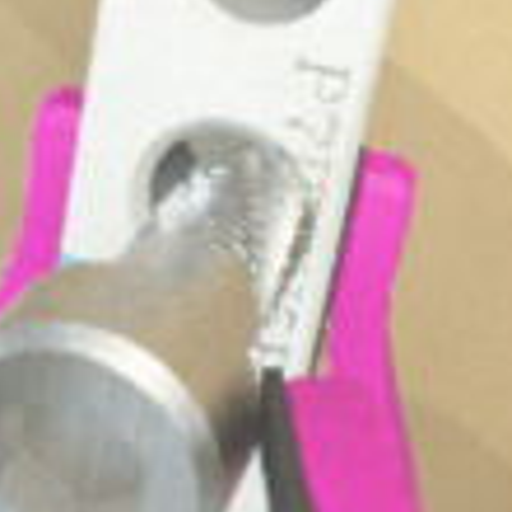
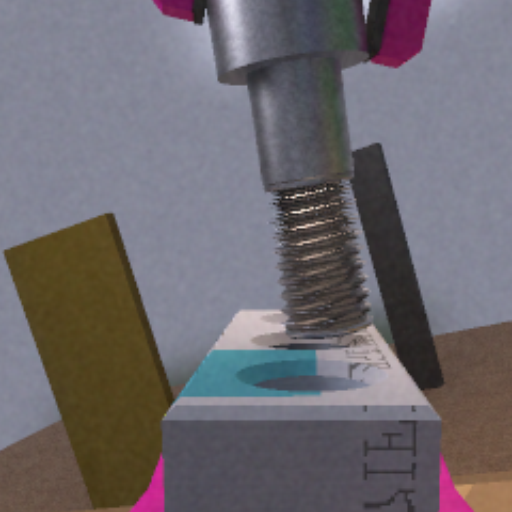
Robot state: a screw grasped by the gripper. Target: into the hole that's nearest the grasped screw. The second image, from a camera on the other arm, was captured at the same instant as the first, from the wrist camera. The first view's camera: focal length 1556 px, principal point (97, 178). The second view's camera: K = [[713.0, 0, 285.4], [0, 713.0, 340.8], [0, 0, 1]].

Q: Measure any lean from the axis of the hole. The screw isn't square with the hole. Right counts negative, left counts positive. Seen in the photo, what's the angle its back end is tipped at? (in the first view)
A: 7.7°
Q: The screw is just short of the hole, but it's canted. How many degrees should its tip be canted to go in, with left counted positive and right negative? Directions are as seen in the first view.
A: +7.7°
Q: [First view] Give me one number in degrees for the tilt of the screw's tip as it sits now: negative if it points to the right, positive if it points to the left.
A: -7.7°
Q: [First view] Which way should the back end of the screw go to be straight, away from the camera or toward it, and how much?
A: Toward the camera, 3.2 degrees.
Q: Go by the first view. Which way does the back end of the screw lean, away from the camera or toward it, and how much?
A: Away from the camera, 3.2 degrees.
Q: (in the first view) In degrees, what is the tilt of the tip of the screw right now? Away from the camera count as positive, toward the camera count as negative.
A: -3.2°
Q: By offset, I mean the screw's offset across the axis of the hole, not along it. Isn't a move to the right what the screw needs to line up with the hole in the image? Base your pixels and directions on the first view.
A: No
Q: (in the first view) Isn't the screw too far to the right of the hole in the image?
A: Yes
